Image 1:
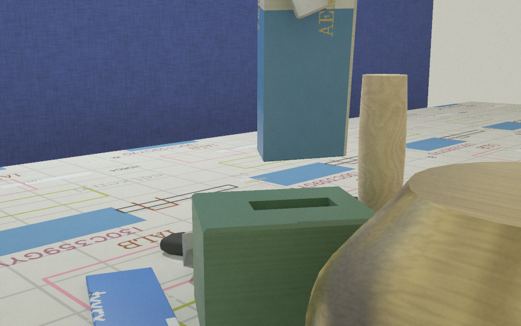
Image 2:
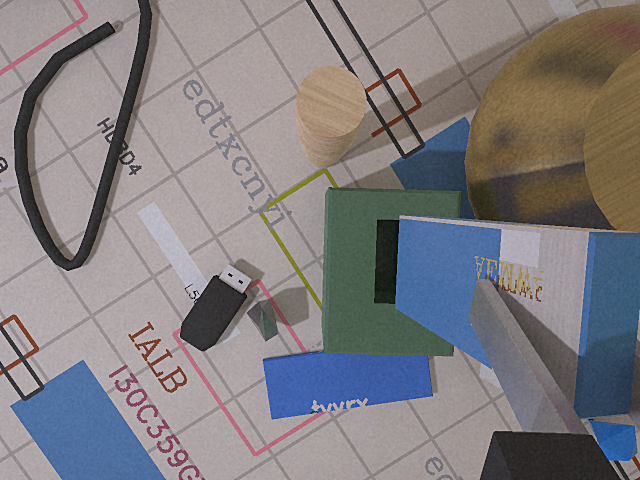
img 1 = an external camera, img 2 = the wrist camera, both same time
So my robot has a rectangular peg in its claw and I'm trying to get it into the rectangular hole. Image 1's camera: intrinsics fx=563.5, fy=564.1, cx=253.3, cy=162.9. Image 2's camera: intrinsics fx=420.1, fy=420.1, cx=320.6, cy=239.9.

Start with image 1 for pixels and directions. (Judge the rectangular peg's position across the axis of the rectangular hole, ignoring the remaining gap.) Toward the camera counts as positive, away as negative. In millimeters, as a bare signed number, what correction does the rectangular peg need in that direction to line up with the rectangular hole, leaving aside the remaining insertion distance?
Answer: -2.5
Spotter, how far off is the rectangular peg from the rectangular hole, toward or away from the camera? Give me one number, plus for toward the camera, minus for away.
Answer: +2.5 mm
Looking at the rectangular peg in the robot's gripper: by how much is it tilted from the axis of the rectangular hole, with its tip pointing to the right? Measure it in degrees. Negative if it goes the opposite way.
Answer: -1.2
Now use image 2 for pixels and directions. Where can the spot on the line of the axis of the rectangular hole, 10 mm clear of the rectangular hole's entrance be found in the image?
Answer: (396, 264)
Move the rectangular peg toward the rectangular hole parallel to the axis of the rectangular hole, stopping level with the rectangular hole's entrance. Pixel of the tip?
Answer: (400, 256)
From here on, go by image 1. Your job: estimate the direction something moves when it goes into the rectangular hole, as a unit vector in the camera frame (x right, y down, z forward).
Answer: [0.00, 0.98, 0.19]
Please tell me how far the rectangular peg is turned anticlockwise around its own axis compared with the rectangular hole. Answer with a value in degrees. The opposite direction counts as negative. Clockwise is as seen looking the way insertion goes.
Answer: 0.0
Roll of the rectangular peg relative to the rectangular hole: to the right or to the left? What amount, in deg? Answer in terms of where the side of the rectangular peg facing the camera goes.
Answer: 0.0°
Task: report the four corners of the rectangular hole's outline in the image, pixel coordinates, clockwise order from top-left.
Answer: (248, 201), (328, 197), (338, 205), (254, 210)
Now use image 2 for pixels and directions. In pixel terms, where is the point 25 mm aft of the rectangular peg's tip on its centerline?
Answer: (449, 274)
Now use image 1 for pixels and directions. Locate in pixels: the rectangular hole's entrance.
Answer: (292, 203)
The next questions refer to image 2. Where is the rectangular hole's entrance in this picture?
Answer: (391, 261)
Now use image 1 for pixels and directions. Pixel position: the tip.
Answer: (301, 153)
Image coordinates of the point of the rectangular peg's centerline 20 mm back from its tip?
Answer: (302, 104)
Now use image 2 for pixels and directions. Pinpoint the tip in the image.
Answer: (412, 261)
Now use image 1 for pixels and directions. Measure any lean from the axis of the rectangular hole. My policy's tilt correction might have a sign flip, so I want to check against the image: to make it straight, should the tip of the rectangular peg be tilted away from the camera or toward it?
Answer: The tip should be tilted toward the camera.
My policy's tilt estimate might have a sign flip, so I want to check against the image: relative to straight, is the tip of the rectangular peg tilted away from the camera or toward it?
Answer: The tip is tilted away from the camera.
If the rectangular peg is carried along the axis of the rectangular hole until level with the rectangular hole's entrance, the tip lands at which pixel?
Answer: (300, 205)
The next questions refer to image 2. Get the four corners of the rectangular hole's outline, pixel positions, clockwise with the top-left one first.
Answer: (376, 219), (409, 220), (406, 304), (374, 303)
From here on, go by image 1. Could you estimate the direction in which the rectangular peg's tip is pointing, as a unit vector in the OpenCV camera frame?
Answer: [0.00, 0.92, 0.39]
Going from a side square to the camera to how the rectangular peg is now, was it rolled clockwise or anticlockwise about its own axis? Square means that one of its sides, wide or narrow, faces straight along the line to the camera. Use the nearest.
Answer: Anticlockwise
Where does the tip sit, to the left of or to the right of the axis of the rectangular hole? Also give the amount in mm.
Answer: 3.1 mm right
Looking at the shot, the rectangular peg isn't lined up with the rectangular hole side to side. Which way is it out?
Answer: Right
